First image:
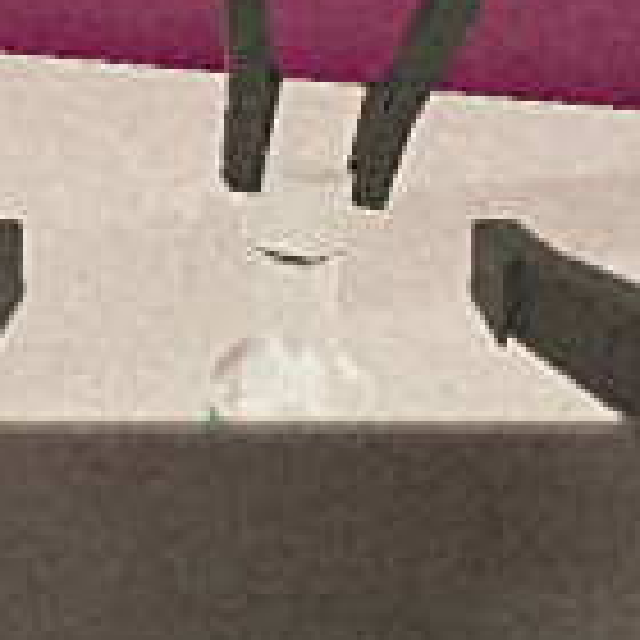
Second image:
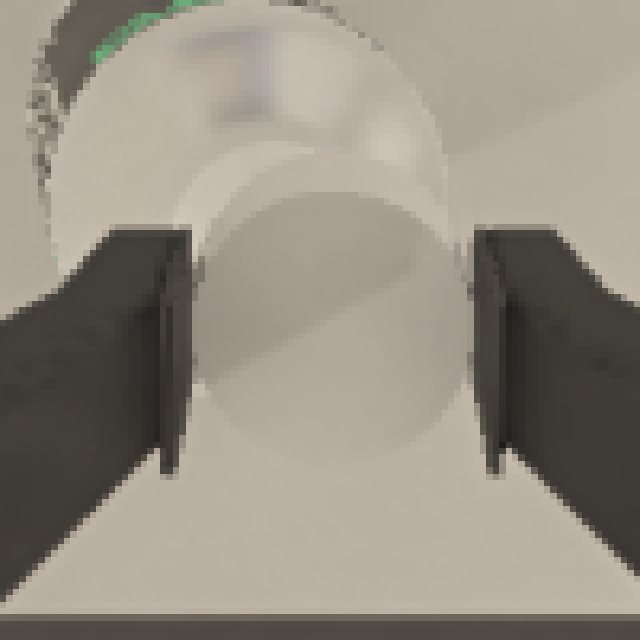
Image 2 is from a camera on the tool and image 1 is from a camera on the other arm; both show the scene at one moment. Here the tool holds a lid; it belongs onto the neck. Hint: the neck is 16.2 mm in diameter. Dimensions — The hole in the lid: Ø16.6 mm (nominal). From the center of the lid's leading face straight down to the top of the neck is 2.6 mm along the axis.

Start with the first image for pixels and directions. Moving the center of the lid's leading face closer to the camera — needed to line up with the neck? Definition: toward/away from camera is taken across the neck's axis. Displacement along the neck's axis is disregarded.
no

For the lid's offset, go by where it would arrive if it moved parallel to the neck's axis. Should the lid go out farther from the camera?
Yes

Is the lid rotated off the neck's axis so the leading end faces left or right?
left

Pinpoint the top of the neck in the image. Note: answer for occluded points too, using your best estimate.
[299, 249]

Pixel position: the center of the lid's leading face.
[290, 239]

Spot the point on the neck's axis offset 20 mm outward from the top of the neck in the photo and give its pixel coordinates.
[305, 154]

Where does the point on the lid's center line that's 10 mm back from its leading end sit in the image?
[300, 192]

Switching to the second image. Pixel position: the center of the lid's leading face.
[332, 279]

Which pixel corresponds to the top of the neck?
[298, 285]

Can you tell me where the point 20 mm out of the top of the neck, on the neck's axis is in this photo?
[338, 353]

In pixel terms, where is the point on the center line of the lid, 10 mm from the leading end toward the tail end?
[332, 312]

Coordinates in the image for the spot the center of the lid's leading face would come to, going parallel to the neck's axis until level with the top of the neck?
[327, 271]

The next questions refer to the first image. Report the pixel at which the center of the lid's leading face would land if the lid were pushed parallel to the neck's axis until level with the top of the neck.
[289, 251]

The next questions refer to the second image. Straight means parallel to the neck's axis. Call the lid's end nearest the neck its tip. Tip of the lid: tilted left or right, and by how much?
Right by 8°

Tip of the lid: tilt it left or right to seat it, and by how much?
Left by 8°
